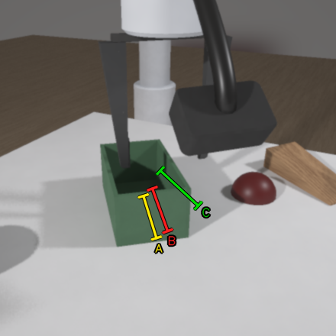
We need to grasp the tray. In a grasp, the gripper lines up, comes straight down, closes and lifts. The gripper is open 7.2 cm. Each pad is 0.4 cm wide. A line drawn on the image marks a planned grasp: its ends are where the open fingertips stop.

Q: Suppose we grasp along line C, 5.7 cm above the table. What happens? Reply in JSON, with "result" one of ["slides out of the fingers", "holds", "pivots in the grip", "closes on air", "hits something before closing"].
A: {"result": "closes on air"}
